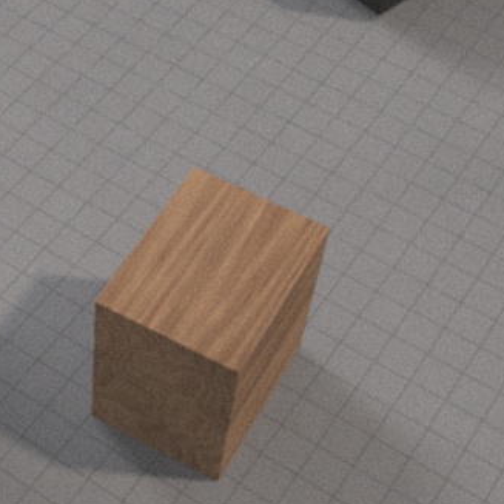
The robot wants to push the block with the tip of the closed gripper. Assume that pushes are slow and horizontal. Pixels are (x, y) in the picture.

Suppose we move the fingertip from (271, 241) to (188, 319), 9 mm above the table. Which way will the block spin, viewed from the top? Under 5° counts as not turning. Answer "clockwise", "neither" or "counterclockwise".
counterclockwise
